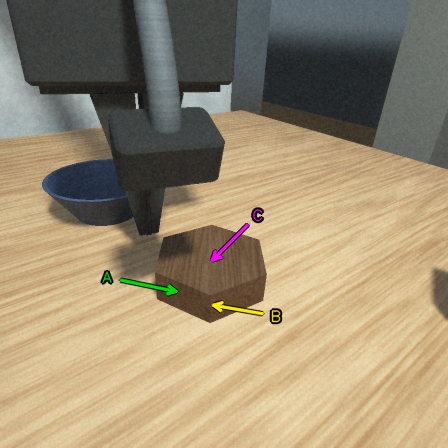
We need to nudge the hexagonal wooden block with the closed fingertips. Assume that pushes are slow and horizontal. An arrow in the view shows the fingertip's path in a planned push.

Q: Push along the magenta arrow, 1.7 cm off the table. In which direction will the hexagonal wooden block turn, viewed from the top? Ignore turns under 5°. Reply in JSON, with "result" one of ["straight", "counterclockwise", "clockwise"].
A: {"result": "straight"}
